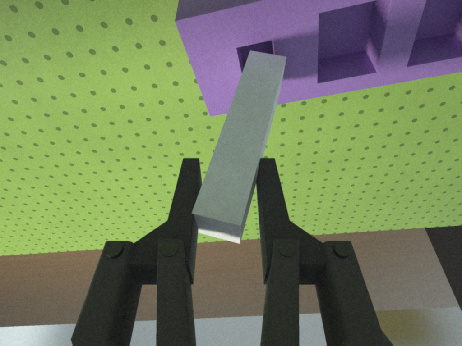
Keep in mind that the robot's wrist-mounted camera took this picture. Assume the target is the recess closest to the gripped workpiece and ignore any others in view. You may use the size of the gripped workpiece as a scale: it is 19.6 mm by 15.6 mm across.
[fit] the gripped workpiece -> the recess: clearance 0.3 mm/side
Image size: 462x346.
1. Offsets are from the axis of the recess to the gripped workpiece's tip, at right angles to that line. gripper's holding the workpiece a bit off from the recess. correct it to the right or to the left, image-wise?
to the left
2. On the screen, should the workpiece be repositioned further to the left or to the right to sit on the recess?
It should be repositioned further to the left.
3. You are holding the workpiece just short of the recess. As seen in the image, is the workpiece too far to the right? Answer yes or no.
Yes
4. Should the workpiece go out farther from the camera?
No
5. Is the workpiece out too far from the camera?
Yes
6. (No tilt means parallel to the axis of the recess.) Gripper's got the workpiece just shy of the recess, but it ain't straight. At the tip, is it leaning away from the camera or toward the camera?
Toward
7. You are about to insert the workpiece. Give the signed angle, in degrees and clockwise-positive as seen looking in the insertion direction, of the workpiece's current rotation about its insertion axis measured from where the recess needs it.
+12°
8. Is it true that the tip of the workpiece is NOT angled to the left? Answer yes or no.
yes
